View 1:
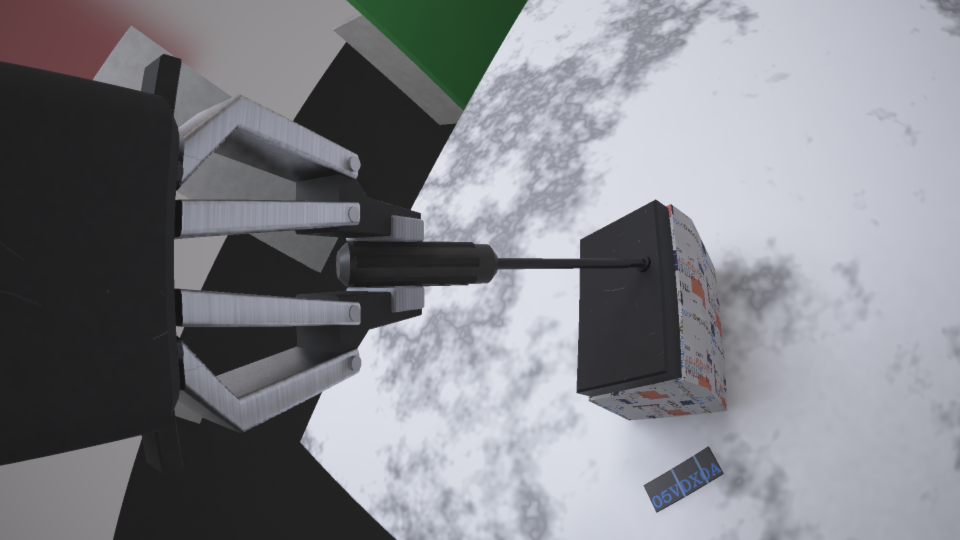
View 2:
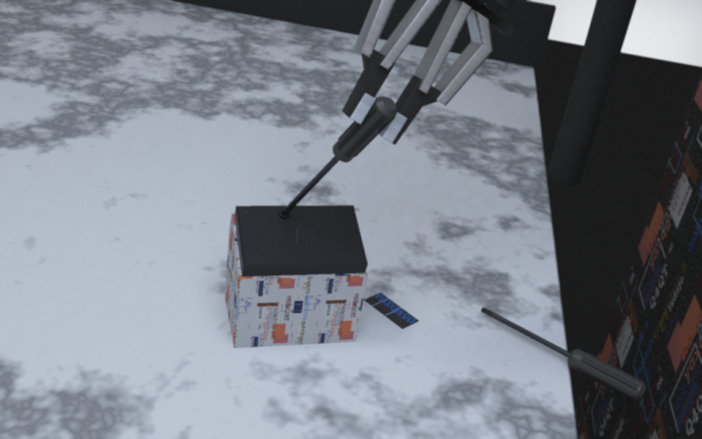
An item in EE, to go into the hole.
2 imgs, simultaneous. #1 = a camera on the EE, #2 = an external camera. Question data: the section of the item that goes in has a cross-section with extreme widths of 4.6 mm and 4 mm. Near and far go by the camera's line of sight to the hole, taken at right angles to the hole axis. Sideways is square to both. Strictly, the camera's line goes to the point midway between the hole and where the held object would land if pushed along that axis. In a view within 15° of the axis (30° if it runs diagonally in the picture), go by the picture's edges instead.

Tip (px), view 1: (641, 263)
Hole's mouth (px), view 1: (641, 263)
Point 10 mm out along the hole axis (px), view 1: (629, 255)
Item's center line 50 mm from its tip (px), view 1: (560, 263)
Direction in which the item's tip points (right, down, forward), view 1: [0.90, -0.01, 0.43]
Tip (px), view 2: (285, 212)
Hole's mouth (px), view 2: (284, 213)
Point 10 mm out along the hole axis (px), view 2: (286, 204)
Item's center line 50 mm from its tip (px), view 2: (317, 179)
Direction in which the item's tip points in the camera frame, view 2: [-0.51, 0.47, 0.72]
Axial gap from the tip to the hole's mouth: 0.8 mm
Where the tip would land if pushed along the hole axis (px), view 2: (285, 212)
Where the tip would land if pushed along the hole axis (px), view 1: (642, 263)

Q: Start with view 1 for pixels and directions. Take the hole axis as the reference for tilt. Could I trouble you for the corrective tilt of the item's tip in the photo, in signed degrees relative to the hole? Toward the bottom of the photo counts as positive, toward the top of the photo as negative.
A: +20°

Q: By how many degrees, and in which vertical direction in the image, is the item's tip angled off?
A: 20° up

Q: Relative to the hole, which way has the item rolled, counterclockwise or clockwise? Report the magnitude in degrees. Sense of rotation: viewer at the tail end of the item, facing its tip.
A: Unclear from this view: probably between 41° clockwise and 4° clockwise. A closer look or another angle would help.
